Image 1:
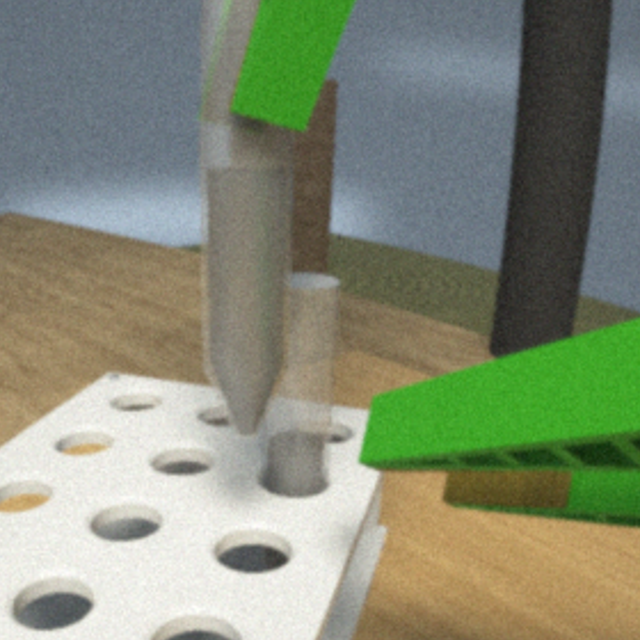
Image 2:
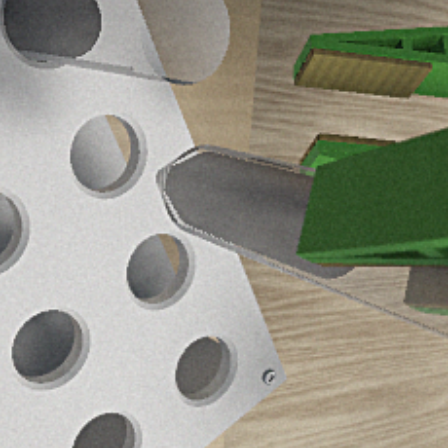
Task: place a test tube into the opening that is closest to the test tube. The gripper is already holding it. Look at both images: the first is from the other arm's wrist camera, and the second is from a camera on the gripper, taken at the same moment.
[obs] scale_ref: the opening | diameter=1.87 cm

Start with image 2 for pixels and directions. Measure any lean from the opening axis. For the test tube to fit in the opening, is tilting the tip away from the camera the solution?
No

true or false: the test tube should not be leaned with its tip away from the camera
true

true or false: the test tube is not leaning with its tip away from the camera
false

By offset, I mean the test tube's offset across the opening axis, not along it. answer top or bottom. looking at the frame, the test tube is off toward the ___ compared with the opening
bottom

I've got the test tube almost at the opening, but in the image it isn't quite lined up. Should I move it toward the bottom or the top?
top

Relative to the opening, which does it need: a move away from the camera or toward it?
away

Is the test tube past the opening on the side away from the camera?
No
